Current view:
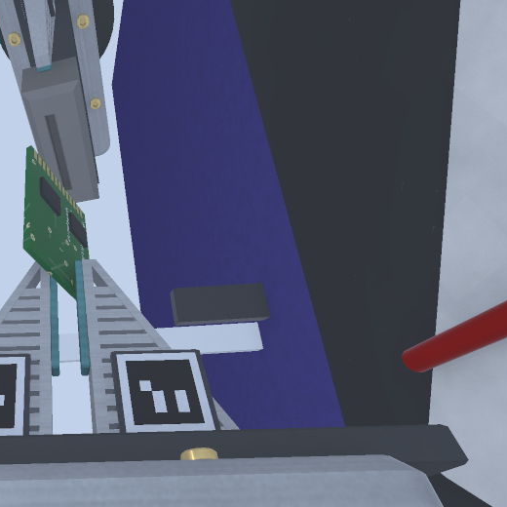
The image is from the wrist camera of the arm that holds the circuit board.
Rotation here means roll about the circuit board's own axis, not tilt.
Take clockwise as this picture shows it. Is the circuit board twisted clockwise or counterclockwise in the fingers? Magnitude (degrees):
Counterclockwise, 31.8°

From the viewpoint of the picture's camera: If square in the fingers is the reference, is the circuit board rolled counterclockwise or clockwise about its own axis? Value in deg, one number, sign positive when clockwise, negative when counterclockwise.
-31.8

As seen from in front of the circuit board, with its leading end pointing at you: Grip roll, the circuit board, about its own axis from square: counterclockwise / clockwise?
Clockwise

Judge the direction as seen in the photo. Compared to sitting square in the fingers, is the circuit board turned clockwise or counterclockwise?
Counterclockwise
